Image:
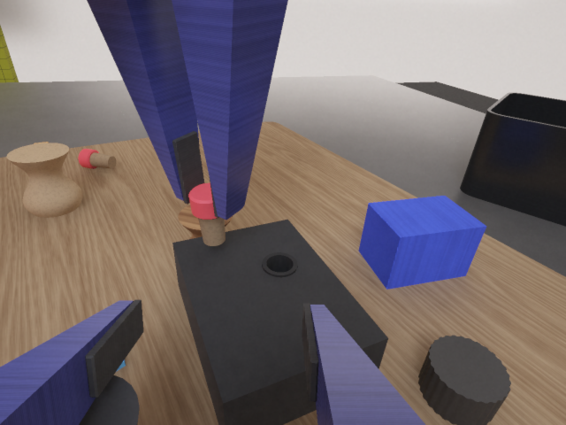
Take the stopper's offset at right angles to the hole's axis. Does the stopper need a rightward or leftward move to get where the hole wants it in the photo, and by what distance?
Rightward, 31 mm
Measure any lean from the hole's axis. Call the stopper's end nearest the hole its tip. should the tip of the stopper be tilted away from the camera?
no
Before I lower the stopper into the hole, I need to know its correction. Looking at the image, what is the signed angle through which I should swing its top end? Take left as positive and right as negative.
-3°
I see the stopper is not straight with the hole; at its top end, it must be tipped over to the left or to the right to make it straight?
It must be tipped to the right.
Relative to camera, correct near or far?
Near
